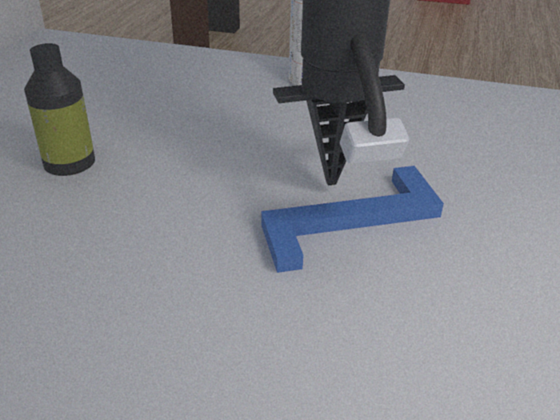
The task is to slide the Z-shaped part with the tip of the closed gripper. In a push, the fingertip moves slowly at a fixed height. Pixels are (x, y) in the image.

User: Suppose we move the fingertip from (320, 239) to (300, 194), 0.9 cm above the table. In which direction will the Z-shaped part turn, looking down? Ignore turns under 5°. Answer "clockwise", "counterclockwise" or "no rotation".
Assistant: clockwise
